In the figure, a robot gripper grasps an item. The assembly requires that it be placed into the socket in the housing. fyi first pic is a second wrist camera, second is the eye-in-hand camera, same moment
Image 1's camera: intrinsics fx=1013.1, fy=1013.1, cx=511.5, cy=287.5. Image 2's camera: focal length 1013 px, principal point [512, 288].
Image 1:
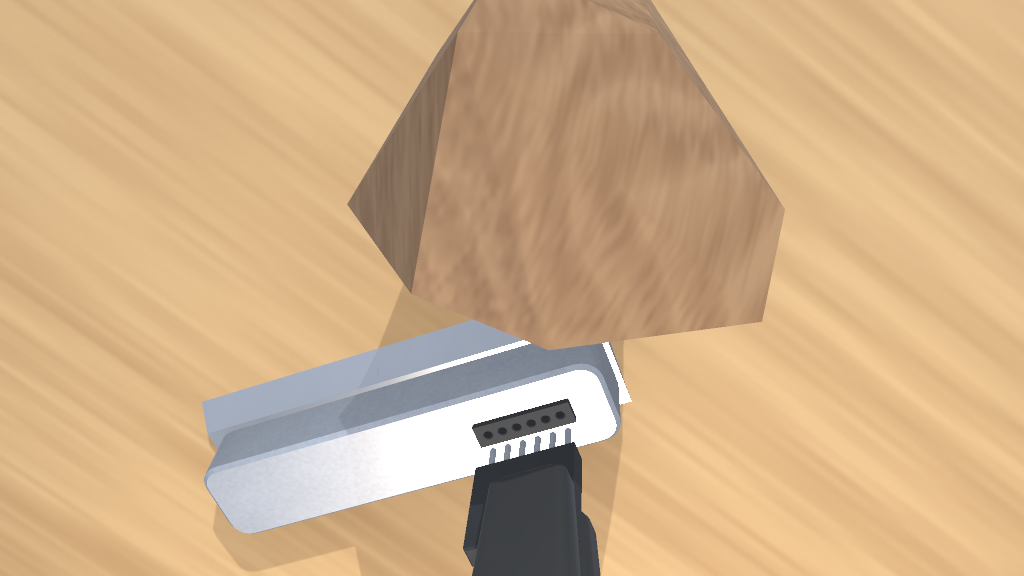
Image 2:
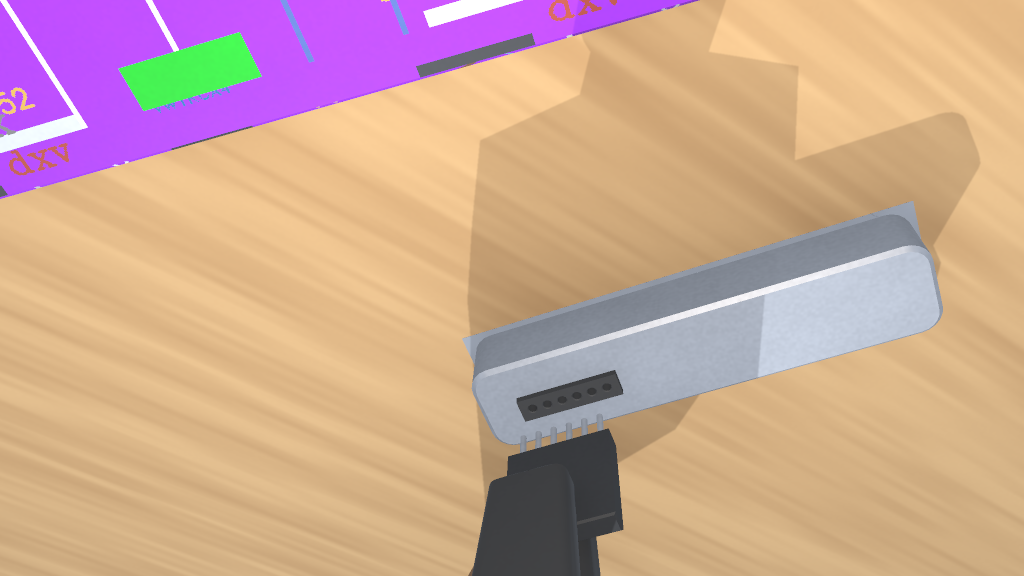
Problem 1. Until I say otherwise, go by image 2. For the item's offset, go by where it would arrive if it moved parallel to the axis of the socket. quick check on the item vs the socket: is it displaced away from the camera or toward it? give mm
away from the camera, 1.3 mm

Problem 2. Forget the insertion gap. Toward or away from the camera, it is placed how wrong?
Too far away from the camera

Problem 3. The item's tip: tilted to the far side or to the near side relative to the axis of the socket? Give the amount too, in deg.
near side, 1°

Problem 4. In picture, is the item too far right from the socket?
No

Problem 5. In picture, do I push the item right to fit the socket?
Yes

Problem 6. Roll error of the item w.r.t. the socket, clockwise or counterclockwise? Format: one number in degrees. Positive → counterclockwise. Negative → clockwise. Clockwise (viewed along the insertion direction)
0
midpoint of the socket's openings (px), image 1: [523, 425]
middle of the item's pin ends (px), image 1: [530, 440]
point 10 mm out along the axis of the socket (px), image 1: [520, 464]
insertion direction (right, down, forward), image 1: [0.06, -0.48, 0.87]
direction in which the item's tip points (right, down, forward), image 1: [0.07, -0.48, 0.88]
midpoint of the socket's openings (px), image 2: [569, 398]
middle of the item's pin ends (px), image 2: [561, 427]
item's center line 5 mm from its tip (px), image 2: [561, 447]
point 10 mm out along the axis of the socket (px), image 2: [570, 437]
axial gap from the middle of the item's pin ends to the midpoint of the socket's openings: 5.8 mm
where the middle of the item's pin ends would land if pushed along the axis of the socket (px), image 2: [561, 405]
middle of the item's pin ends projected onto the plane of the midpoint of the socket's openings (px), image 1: [531, 418]
